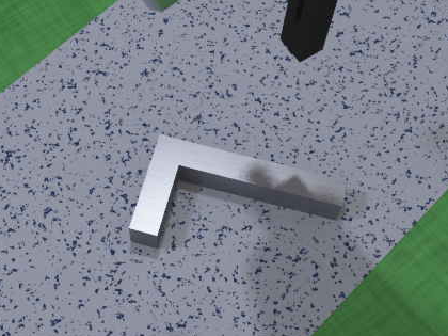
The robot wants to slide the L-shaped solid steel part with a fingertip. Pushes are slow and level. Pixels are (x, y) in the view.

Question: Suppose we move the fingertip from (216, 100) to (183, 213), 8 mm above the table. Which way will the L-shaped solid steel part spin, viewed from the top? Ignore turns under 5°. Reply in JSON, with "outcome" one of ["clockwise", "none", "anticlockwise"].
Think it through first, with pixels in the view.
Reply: In the view, it goes mostly down.
The center of mass is at (221, 184).
The push's line passes left of the center of mass.
Pushing down, left of the center of mass, turns it counterclockwise.
Answer: {"outcome": "anticlockwise"}
